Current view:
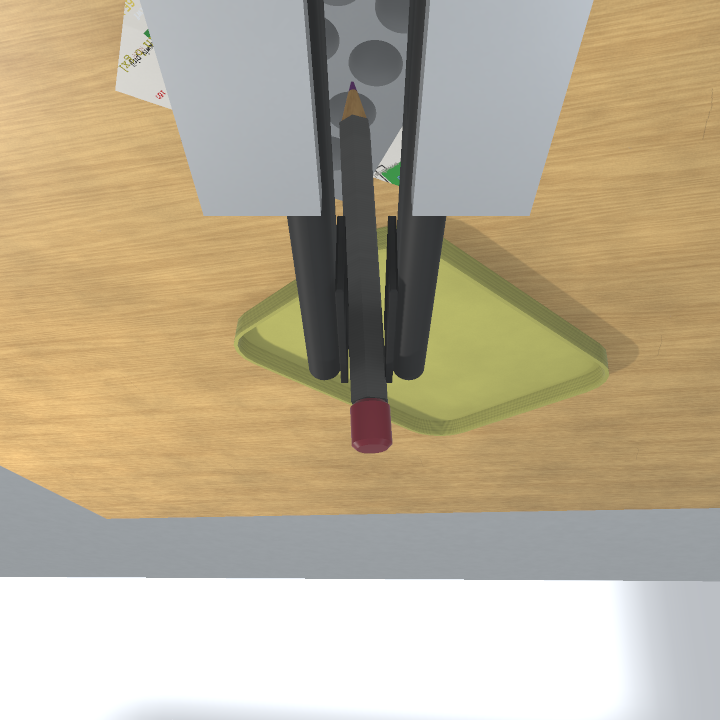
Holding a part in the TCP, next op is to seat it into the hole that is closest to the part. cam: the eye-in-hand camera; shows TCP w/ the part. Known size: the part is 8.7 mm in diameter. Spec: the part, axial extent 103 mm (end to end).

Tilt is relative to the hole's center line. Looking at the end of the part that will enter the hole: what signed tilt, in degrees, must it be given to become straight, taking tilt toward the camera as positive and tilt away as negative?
-4°

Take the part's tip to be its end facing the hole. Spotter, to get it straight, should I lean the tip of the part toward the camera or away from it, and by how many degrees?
Away from the camera, 4°

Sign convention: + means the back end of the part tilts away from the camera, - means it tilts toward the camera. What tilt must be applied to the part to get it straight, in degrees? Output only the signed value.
-4

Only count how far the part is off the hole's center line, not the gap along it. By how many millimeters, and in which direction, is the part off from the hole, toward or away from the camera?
2 mm toward the camera

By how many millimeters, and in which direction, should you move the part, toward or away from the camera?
2 mm away from the camera

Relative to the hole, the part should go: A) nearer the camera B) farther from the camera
B

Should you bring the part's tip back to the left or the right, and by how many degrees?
The right, 6°

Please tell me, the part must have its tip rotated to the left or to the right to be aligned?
To the right.

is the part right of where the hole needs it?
no
